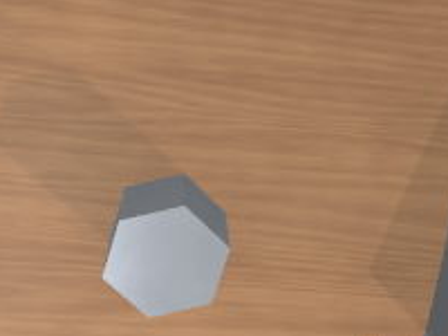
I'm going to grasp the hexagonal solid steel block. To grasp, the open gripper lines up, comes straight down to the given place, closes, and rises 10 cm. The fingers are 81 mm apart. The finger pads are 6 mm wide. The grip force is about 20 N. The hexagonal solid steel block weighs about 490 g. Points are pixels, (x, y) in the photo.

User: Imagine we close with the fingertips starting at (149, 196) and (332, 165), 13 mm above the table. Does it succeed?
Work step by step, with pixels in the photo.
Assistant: Way in: a finger hits the hexagonal solid steel block at (136, 225).
Answer: No.
